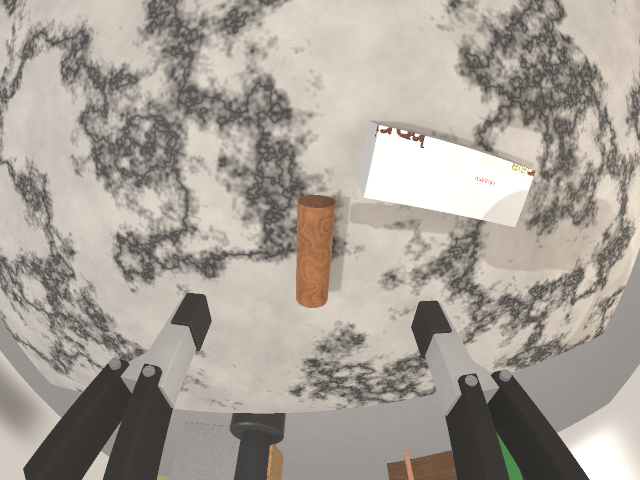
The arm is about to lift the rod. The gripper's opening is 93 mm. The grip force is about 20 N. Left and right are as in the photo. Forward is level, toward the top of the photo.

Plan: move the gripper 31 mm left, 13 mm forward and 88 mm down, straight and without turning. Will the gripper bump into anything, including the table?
No.

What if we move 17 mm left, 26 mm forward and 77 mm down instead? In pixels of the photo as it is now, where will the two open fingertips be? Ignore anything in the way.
[215, 197] and [360, 201]

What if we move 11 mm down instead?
[215, 293] and [407, 300]
